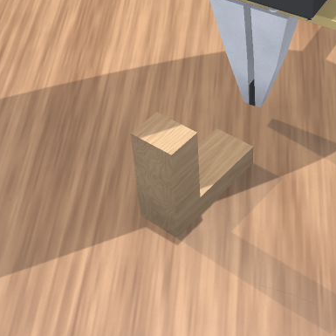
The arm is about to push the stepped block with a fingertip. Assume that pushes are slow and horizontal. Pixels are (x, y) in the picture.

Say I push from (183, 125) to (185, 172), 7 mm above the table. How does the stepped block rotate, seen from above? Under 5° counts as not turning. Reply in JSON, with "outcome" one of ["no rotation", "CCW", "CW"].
{"outcome": "CW"}
